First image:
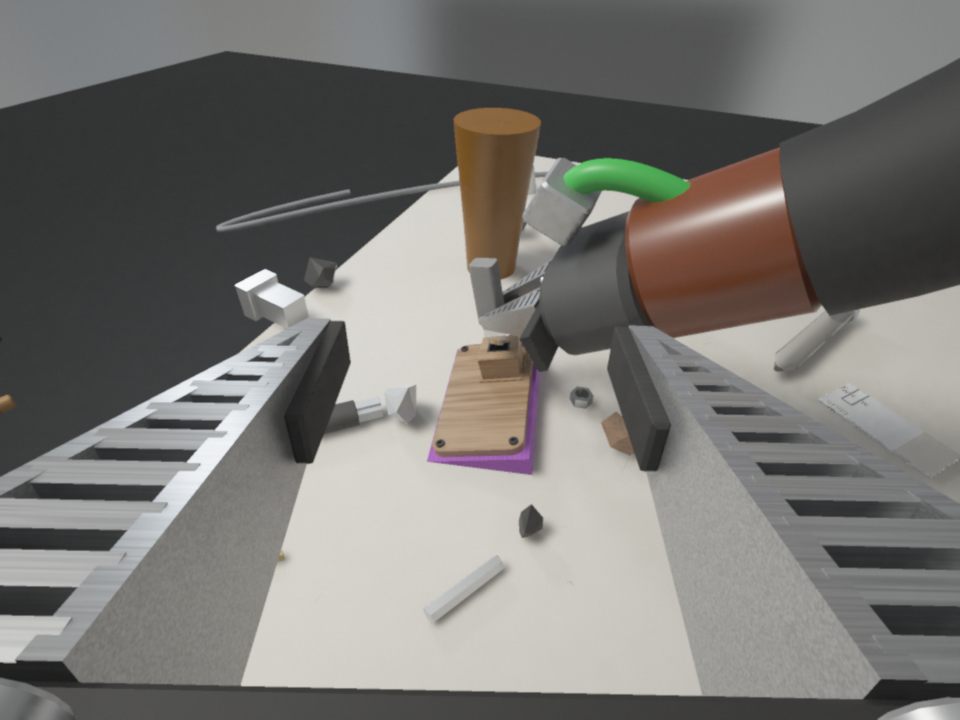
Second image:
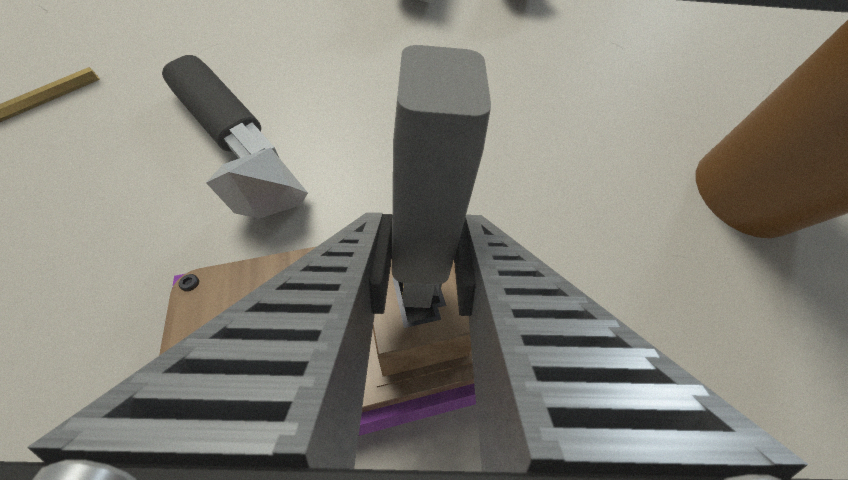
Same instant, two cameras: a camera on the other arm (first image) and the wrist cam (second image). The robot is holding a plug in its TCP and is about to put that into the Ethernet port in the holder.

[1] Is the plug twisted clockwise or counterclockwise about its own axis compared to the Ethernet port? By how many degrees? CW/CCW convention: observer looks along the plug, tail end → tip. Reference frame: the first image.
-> 15° clockwise
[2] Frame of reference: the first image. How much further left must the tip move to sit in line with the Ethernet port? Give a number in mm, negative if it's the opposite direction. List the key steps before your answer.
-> Tip at x=496, y=341, Ethernet port at x=498, y=346
Gap along the axis ≈ 4.2 mm
Pushed straight in, it lands at x=497, y=346
Its miss has a component of 1.4 px left
Scale that way ≈ 1.58 px/mm
Offset = 1.4 / 1.58 = 0.9 mm
Answer: -0.9
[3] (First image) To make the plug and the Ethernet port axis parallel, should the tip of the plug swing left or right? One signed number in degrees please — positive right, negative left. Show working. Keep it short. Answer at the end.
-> Tip at x=496, y=341
50 mm back along its center line: x=484, y=270
If it were straight, that would be at x=479, y=272
The difference has a component of 4.9 px right
At about 1.74 px/mm, that's 4.9 / 1.74 = 2.8 mm
Its tail end leans asin(2.8 / 50) = 3° that way, so its tip points left
Answer: 3
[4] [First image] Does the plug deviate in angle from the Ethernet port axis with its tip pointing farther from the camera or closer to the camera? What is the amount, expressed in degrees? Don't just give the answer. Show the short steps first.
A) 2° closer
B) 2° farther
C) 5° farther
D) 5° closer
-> If it were straight, the plug would be seen about 54° from end-on
It's seen about 56° from end-on
Its tail end leans 56 - 54 = 2° farther from the camera, so its tip points closer to the camera
Answer: A
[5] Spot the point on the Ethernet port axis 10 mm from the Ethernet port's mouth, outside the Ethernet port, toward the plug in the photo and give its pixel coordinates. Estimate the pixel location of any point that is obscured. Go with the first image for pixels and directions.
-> x=495, y=334
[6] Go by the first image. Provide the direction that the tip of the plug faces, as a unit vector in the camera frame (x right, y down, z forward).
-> [0.15, 0.80, 0.58]
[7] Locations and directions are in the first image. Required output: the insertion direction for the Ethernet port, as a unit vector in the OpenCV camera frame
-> [0.20, 0.76, 0.61]
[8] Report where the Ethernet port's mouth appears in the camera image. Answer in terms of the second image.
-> x=416, y=298
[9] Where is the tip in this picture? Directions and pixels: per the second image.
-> x=416, y=285
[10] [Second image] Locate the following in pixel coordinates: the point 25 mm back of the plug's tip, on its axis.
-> x=424, y=224
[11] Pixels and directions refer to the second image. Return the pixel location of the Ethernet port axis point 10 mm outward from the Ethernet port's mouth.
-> x=415, y=277
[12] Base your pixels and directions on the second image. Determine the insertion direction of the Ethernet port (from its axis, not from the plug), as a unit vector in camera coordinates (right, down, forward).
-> [-0.01, 0.60, 0.80]
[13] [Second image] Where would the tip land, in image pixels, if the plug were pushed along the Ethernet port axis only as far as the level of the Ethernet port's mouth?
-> x=416, y=294
